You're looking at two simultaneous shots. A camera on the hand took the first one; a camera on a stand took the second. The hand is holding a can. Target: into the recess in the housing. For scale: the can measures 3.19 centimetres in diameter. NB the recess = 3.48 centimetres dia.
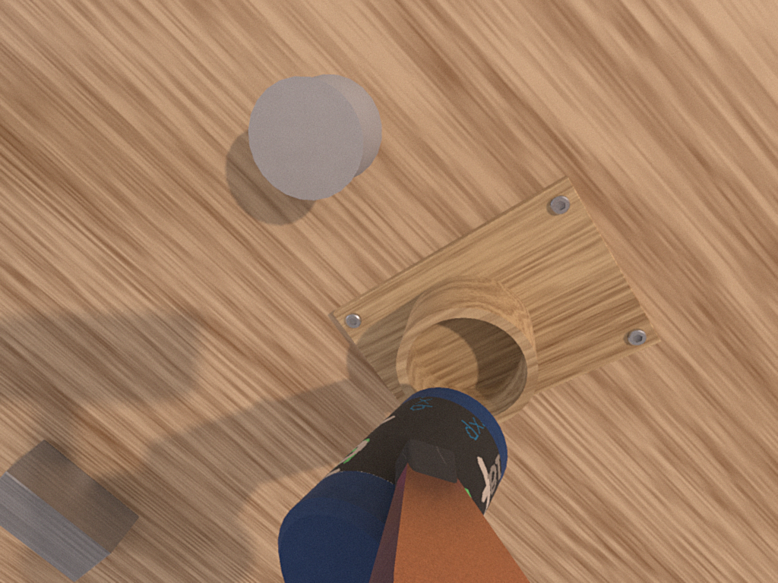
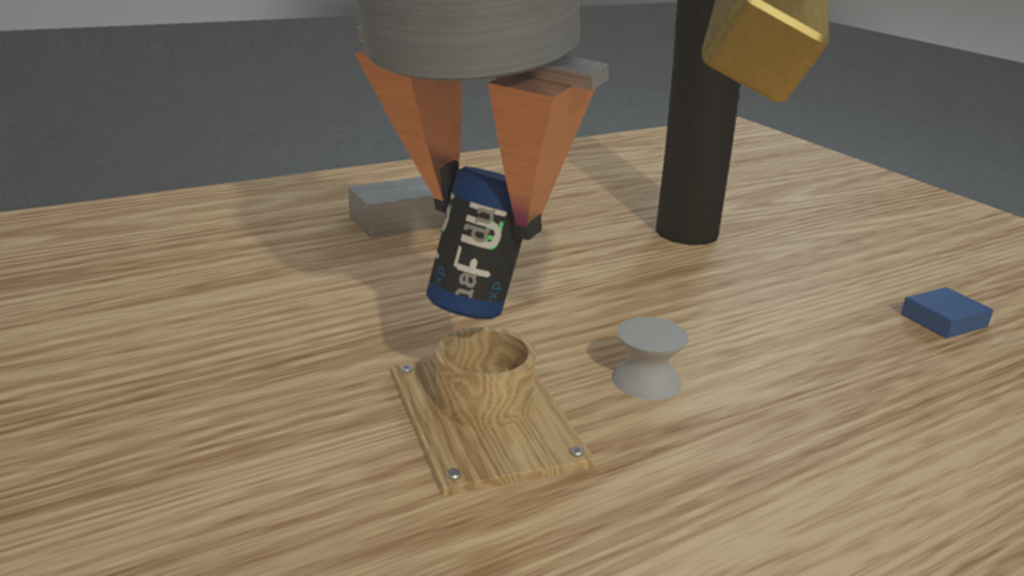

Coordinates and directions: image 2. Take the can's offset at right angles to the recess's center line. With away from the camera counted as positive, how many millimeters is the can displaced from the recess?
6 mm

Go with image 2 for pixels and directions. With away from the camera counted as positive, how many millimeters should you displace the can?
-6 mm

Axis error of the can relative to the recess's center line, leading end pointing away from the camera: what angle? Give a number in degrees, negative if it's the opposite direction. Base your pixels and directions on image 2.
-13

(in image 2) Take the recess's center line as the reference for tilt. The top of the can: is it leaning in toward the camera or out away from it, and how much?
Out away from the camera, 13 degrees

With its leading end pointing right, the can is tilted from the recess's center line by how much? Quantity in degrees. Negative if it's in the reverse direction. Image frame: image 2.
-13
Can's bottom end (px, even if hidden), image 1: [450, 440]
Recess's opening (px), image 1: [465, 371]
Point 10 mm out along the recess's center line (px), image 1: [463, 391]
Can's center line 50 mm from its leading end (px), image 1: [356, 566]
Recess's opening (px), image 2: [486, 351]
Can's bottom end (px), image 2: [462, 307]
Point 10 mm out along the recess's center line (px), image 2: [487, 329]
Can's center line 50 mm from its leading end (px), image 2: [494, 188]
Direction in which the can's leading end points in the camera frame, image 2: [-0.27, 0.94, 0.21]
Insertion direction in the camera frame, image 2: [-0.05, 0.90, 0.44]
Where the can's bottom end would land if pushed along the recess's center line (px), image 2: [461, 343]
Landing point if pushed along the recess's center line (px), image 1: [455, 402]

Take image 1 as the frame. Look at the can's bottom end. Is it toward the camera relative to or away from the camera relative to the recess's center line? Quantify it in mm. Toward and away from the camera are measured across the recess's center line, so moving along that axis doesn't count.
Away, 11 mm

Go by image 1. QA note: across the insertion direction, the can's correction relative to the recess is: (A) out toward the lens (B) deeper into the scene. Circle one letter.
A

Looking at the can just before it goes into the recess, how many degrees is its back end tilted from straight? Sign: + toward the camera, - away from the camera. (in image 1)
+9°

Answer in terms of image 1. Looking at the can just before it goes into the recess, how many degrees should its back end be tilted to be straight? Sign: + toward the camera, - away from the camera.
-9°
